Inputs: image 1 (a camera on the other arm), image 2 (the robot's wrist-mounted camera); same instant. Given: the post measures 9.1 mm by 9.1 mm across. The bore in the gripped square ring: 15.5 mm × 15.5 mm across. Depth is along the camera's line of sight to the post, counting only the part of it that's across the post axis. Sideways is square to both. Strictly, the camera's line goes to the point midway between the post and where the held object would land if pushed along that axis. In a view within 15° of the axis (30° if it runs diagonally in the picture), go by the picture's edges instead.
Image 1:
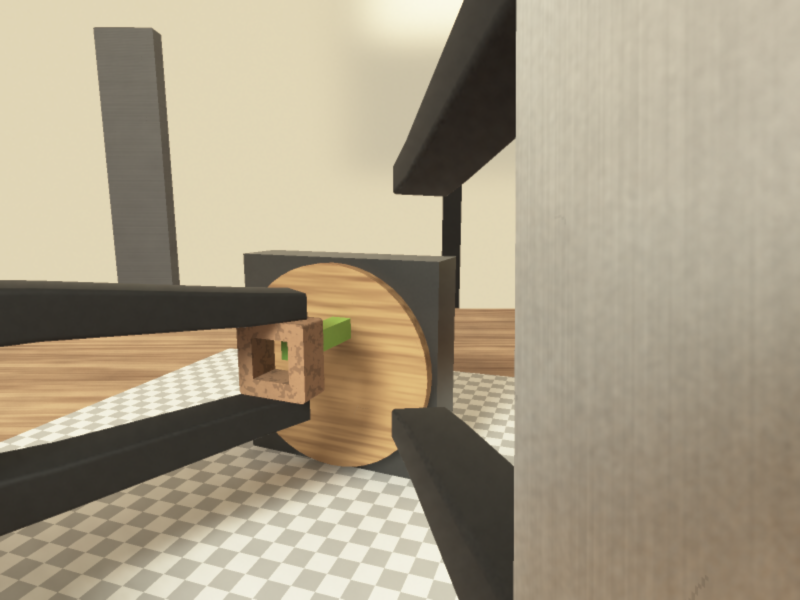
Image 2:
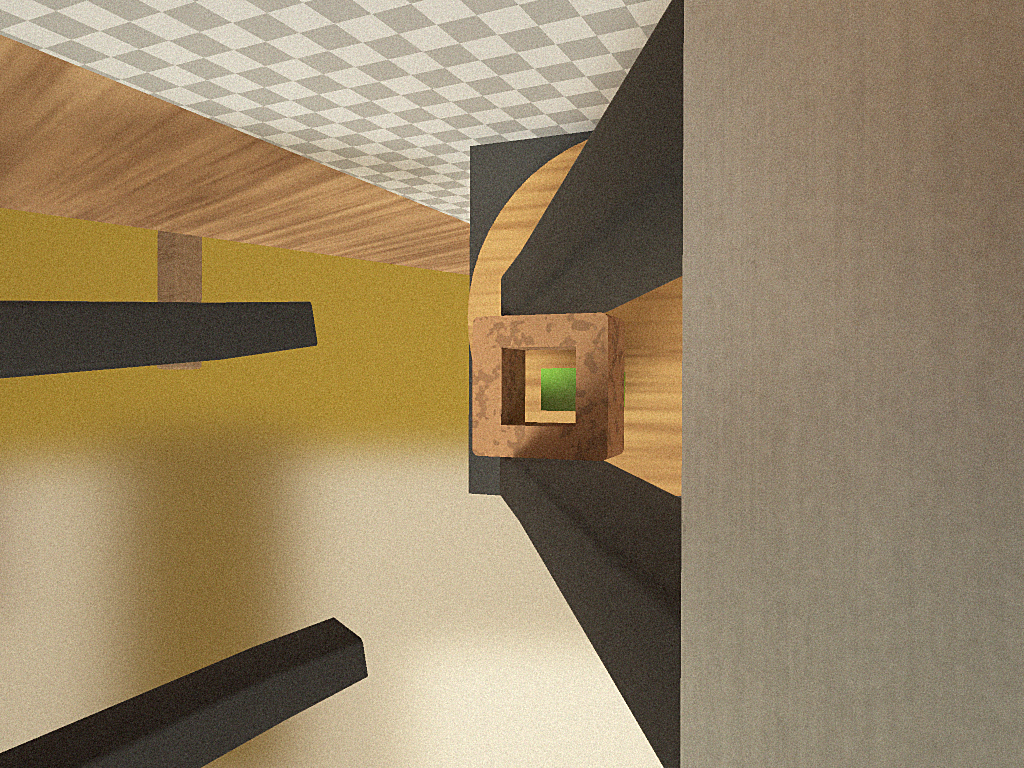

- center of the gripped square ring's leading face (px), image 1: (291, 351)
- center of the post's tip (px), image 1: (291, 349)
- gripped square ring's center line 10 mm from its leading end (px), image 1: (275, 358)
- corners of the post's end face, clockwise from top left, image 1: (280, 336), (301, 338), (301, 362), (281, 359)
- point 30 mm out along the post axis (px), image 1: (237, 372)
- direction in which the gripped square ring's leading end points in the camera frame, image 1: [0.38, -0.16, 0.91]
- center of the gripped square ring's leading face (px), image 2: (559, 386)
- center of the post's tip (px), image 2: (561, 389)
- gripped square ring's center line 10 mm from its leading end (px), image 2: (543, 386)
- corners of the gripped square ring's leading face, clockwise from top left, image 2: (498, 321), (624, 318), (624, 455), (498, 450)
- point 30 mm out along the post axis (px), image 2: (508, 389)
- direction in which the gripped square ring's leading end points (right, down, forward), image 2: [0.37, 0.00, 0.93]
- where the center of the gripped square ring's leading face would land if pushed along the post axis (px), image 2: (559, 386)
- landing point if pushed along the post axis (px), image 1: (292, 351)
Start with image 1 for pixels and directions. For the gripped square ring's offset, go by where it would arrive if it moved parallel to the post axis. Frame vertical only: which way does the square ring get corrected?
Toward the top
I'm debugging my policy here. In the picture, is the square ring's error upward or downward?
Downward
